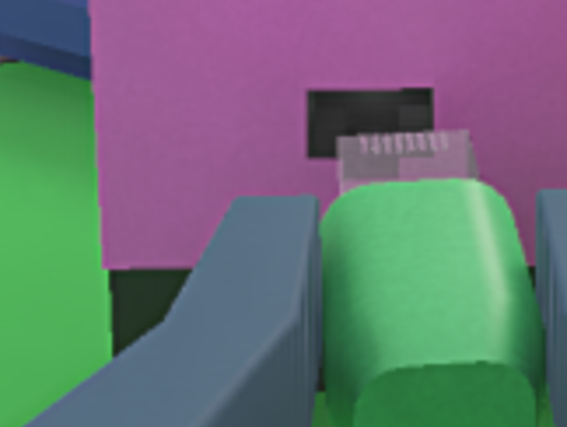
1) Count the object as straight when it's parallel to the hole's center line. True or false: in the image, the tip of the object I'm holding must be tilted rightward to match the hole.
True

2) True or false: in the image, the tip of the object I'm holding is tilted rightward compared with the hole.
False

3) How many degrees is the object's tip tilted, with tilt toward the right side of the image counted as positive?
-4°

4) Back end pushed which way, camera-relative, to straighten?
Toward the camera.

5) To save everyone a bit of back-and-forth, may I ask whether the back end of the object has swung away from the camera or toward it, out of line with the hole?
Away

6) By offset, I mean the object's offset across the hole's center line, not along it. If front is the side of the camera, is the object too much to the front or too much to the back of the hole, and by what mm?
Too much to the back, 2 mm.

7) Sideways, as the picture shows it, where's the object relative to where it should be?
Too far right

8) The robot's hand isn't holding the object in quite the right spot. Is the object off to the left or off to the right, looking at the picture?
It's off to the right.

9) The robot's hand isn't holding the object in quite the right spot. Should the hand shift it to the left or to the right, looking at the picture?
It should shift it to the left.
